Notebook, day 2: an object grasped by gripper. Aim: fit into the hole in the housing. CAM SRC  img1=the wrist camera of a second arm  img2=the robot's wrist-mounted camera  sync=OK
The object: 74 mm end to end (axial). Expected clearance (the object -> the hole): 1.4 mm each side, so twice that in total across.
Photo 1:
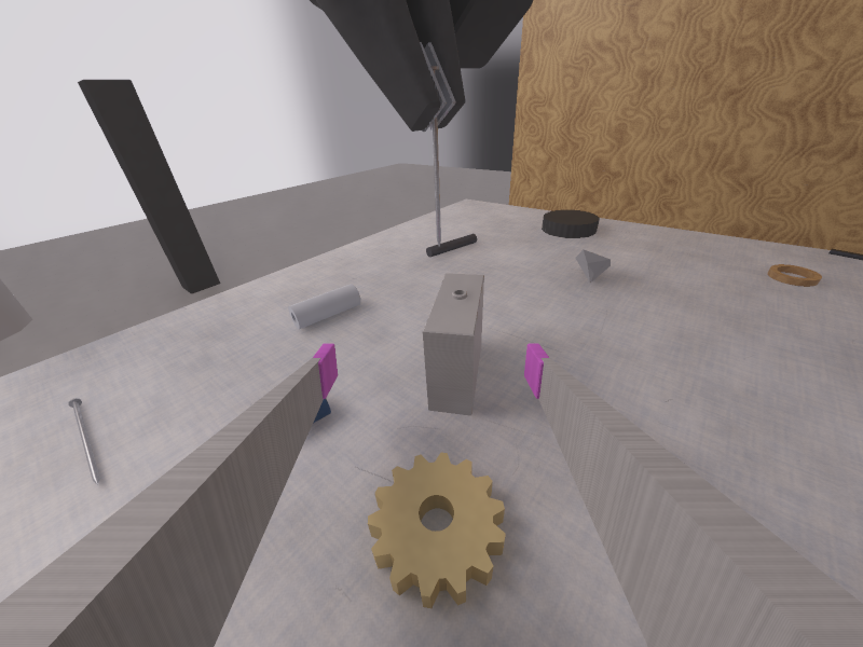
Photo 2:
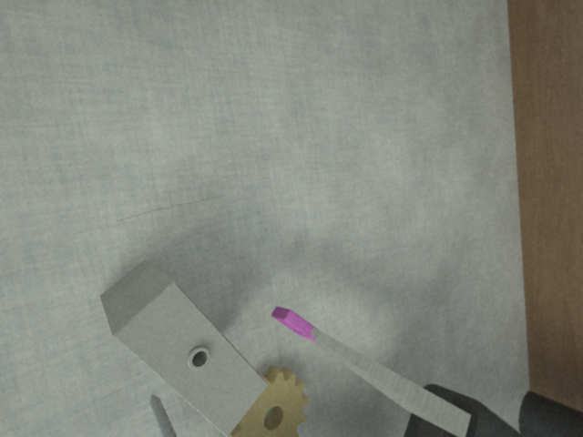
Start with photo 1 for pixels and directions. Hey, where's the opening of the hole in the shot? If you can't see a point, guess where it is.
(459, 292)
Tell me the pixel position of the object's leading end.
(439, 246)
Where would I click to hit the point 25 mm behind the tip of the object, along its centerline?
(437, 196)
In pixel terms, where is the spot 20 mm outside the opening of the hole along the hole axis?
(459, 255)
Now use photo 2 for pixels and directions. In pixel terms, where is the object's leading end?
(152, 394)
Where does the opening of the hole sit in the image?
(199, 359)
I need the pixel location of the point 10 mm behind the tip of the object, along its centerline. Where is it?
(161, 415)
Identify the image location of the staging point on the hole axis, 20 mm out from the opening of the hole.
(223, 387)
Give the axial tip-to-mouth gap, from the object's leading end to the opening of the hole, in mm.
18.3
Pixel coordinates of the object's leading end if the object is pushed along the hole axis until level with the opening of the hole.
(139, 364)
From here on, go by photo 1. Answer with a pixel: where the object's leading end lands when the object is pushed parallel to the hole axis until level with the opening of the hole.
(440, 278)
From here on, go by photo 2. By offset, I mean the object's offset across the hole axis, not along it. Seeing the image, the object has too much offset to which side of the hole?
The left
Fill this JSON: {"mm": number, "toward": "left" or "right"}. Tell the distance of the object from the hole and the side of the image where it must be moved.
{"mm": 18.6, "toward": "right"}
